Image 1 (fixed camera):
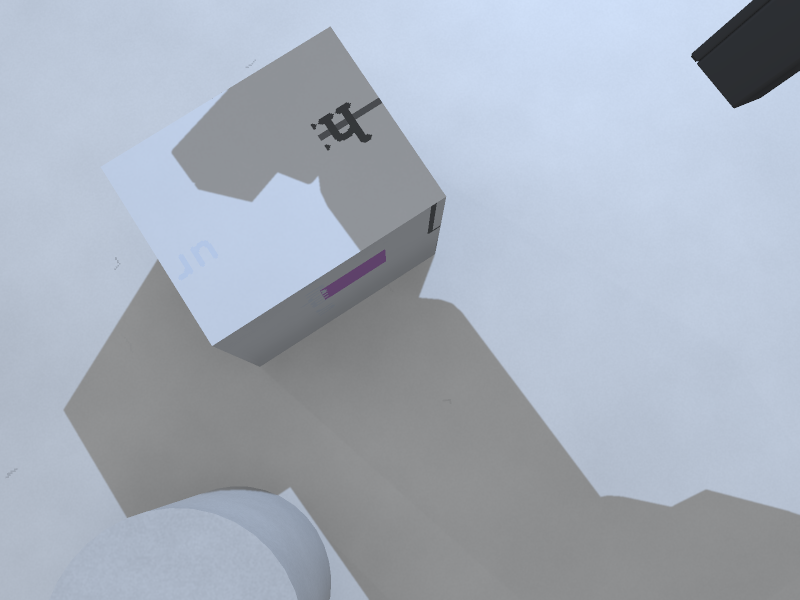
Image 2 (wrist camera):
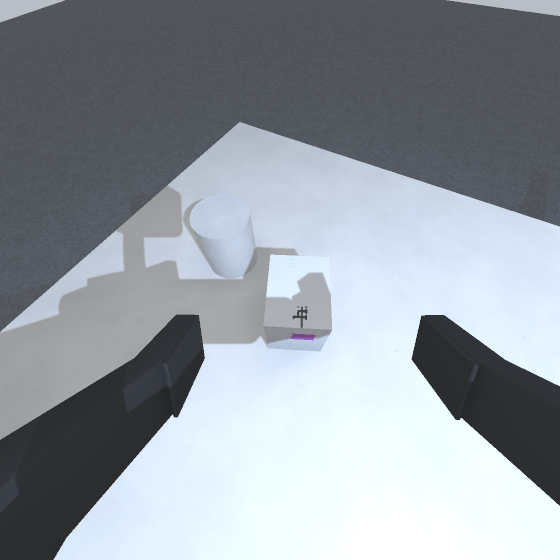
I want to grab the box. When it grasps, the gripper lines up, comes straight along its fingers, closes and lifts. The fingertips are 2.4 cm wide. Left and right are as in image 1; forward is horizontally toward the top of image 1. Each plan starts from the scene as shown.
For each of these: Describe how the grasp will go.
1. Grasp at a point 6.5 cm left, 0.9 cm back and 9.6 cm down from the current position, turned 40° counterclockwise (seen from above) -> A finger hits the box on the way in.
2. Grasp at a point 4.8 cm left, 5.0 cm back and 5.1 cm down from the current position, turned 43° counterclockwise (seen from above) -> The fingers miss it, and close on air.
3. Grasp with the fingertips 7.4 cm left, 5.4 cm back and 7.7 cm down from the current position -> It's held firmly, and lifts cleanly.
